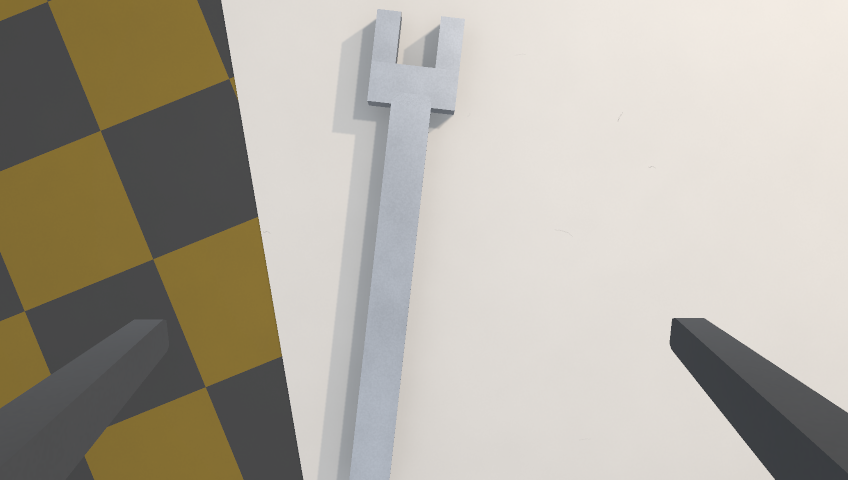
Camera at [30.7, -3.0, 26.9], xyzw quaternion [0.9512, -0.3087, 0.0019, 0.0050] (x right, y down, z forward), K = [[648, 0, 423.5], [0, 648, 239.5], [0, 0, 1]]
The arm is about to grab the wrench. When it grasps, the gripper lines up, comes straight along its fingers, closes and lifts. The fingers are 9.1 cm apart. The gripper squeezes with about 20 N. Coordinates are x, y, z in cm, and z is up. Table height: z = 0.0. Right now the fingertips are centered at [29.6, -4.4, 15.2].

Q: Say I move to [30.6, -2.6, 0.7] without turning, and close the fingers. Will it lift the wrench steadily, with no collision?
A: Yes.

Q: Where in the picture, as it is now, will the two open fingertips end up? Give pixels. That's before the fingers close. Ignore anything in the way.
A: [299, 229] and [524, 228]

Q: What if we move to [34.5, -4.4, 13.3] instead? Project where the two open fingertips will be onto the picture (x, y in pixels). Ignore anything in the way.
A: [391, 182] and [821, 181]

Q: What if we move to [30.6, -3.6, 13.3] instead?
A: [217, 258] and [649, 257]
